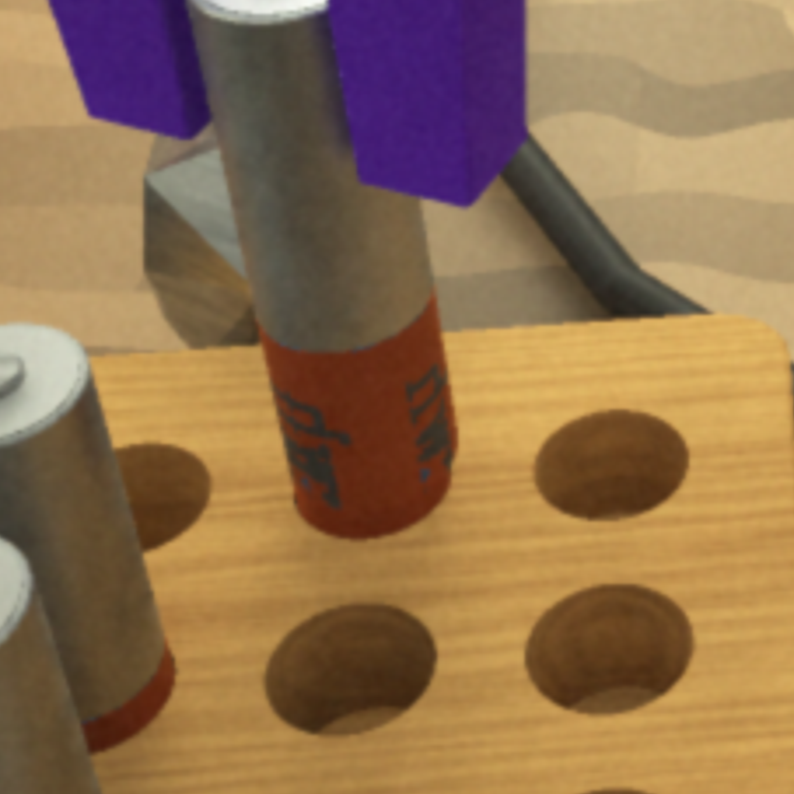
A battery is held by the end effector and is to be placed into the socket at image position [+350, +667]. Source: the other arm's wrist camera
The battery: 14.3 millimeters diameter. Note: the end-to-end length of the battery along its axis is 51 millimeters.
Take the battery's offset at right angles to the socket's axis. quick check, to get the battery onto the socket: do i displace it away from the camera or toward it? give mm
toward the camera, 6.9 mm

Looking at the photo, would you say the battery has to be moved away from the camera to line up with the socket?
No

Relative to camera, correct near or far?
Near

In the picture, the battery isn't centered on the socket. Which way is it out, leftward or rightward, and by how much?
Rightward, 5.4 mm

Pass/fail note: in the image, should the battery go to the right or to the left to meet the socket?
To the left
